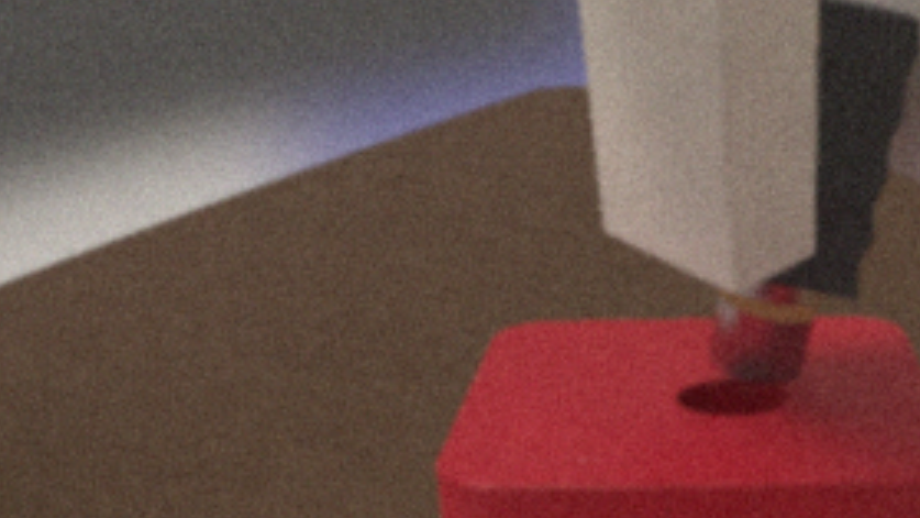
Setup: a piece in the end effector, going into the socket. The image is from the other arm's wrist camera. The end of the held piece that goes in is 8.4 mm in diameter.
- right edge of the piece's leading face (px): (798, 374)
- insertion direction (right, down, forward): [0.02, 0.96, 0.29]
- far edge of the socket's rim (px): (732, 379)
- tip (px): (753, 365)
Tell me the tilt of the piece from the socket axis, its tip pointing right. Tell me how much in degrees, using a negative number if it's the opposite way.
-12.9
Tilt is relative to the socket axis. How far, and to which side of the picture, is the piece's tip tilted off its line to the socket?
12.9° to the left
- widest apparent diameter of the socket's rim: 113 px
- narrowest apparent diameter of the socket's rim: 37 px
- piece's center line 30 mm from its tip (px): (832, 28)
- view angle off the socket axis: 71.0 deg
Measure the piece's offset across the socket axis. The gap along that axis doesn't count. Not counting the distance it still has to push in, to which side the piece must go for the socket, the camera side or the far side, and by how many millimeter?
To the camera side, 4.4 mm.
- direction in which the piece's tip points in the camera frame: [-0.21, 0.92, 0.33]
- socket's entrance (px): (732, 397)
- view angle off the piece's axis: 70.9 deg
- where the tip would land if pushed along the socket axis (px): (753, 380)
